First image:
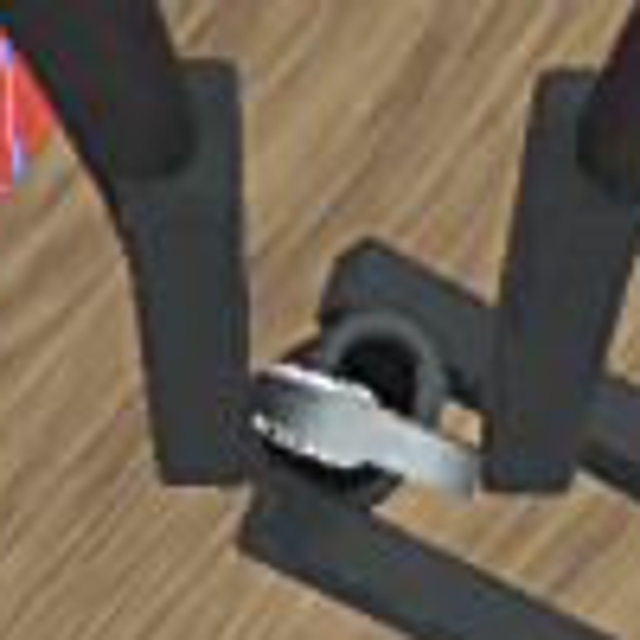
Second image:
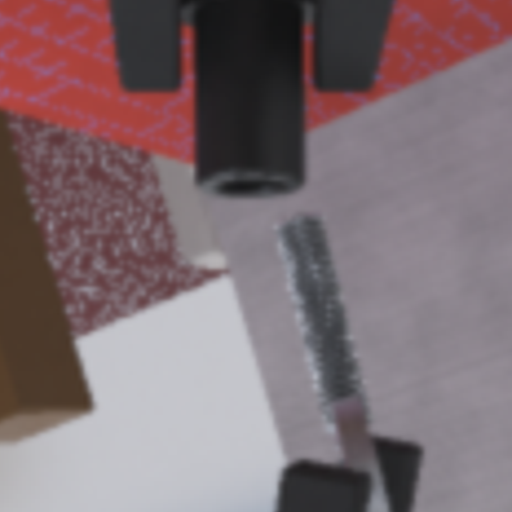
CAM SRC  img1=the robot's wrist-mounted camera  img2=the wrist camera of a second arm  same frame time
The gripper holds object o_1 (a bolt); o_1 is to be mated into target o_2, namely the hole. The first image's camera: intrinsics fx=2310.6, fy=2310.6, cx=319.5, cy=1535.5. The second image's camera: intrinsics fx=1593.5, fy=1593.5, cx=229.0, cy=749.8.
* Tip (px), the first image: (281, 403)
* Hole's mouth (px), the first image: (380, 381)
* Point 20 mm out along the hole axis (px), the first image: (447, 313)
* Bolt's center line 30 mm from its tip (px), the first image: (382, 438)
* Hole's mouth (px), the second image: (250, 187)
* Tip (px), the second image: (298, 222)
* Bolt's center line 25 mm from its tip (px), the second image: (360, 469)
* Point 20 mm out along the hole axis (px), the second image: (252, 405)
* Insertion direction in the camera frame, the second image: [-0.01, -0.99, -0.11]
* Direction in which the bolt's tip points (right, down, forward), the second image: [-0.24, -0.97, 0.01]
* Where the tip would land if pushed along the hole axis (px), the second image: (298, 202)
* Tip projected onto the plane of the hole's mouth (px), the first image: (277, 408)
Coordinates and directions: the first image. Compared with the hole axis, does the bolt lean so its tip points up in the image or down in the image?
Up
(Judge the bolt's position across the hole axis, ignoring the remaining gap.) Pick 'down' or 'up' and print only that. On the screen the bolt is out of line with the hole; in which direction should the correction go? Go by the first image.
up
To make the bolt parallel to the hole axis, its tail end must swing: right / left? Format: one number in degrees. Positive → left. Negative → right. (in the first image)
2
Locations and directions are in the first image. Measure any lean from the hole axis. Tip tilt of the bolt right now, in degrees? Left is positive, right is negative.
+2°
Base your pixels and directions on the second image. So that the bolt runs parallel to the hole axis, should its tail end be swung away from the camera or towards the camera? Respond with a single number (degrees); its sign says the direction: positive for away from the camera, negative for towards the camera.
7
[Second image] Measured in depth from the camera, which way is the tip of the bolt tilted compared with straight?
Away from the camera
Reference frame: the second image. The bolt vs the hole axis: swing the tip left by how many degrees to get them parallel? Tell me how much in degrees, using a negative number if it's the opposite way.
-13
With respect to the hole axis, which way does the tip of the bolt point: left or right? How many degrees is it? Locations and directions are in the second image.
Left, 13 degrees
